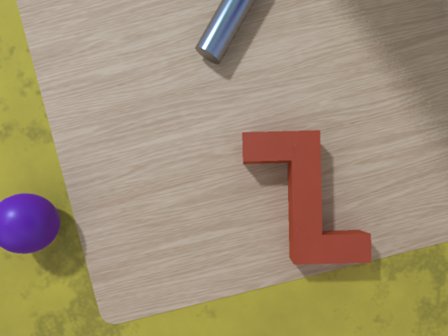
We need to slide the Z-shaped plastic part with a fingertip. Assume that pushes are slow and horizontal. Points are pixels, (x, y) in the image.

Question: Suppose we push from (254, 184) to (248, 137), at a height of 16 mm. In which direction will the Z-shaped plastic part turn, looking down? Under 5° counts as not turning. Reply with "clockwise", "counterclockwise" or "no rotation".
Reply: clockwise

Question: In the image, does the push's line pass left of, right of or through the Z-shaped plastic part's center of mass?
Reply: Left of it

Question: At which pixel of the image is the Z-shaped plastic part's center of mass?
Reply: (304, 197)

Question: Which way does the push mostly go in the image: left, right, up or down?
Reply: up
